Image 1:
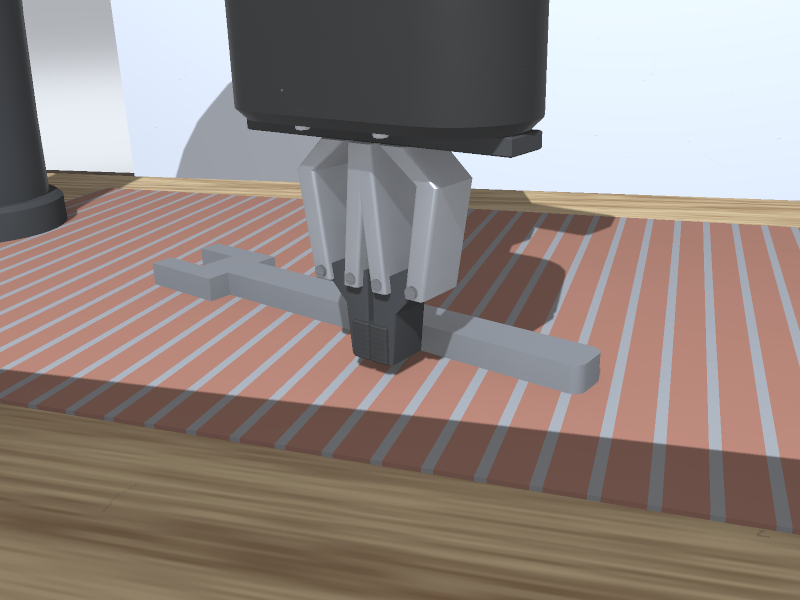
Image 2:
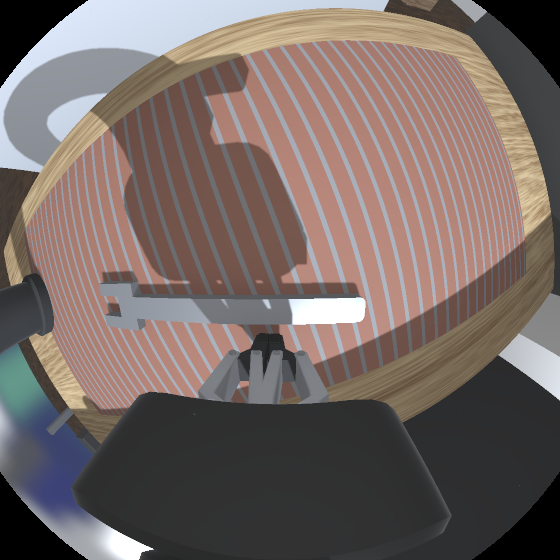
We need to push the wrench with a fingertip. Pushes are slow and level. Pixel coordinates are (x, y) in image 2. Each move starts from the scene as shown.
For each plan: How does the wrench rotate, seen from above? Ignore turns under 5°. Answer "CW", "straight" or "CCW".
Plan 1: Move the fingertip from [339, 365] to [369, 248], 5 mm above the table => CCW
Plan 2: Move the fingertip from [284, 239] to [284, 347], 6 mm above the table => CW
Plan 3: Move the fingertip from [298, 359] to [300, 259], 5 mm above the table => CCW
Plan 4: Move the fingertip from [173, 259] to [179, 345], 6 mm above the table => CCW
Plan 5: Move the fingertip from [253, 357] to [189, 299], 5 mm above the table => straight
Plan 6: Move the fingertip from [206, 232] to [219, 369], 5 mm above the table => CW
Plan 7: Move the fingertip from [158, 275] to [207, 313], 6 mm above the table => straight
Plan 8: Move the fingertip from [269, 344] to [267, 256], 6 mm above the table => CCW
